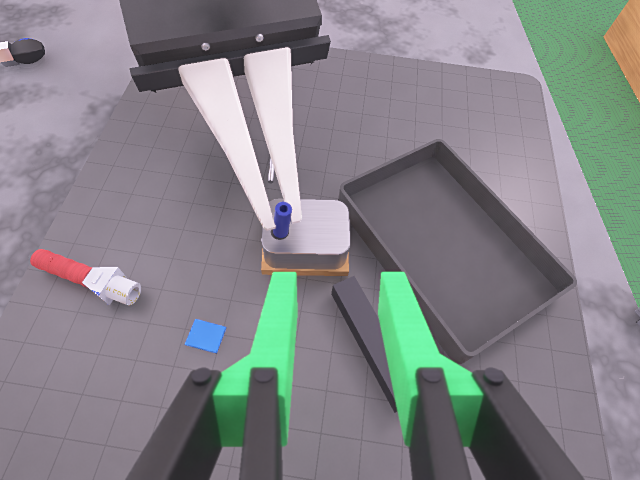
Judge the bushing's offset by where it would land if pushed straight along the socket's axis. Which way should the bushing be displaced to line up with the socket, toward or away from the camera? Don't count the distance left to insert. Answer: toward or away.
away
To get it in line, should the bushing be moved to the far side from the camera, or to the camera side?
To the far side from the camera, 6.1 mm.
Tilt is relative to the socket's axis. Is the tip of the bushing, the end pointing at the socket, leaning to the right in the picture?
No
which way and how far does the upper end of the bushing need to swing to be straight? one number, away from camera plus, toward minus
+3°
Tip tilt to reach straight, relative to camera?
3° toward the camera.
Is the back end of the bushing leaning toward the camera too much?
Yes
